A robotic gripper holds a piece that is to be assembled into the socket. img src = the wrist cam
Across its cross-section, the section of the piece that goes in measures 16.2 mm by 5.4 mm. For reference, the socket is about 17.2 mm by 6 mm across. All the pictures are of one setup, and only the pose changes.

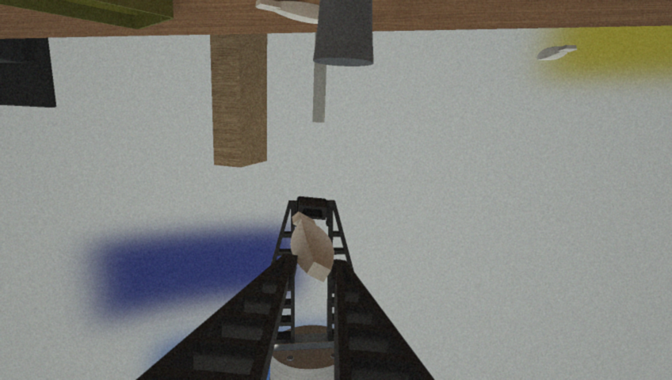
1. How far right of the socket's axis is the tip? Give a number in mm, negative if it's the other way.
-6.2
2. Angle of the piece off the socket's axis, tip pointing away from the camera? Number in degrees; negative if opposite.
1.2
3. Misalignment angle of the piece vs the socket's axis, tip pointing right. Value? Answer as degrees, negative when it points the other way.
-3.5
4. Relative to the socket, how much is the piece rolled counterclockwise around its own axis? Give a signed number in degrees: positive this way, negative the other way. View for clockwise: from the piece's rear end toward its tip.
-25.3
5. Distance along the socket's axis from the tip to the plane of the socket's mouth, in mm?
Hard to tell from this far: about 20 to 48 mm. A closer look would settle it.

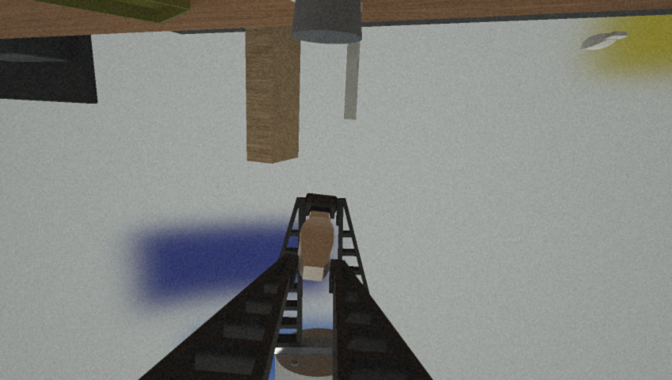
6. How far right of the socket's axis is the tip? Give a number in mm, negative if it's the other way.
0.0
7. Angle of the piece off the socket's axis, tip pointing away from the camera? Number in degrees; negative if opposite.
0.0
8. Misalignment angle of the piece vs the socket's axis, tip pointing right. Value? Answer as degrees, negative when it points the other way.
0.0
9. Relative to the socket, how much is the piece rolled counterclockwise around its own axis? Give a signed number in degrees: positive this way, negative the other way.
0.0
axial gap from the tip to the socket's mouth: 9.2 mm

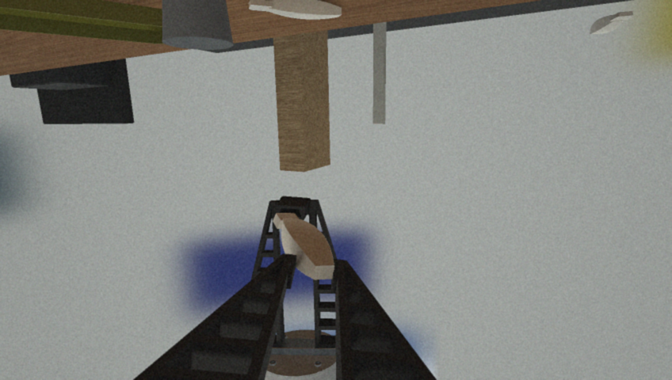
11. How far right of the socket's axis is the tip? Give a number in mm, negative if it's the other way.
0.2
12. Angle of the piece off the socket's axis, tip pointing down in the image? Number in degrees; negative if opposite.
-1.0
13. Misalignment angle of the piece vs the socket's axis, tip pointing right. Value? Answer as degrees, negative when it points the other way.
-24.3
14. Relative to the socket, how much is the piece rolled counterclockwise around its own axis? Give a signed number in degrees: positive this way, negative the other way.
-3.6
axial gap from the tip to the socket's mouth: 18.4 mm
